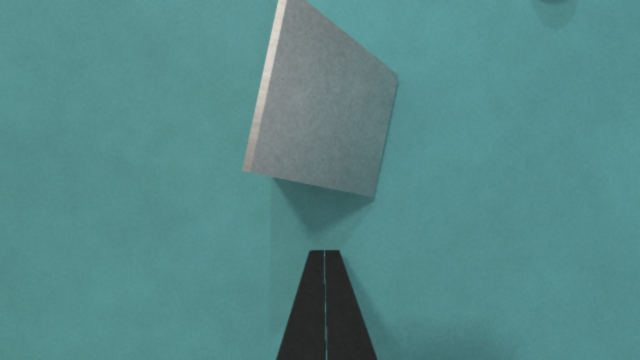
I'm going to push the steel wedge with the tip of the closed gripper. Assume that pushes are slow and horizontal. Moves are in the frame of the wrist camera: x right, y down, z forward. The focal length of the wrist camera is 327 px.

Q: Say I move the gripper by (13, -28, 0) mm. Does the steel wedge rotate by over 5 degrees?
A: Yes.

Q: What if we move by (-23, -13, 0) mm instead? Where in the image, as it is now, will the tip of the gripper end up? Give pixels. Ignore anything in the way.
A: (259, 221)

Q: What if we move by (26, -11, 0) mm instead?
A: (395, 226)
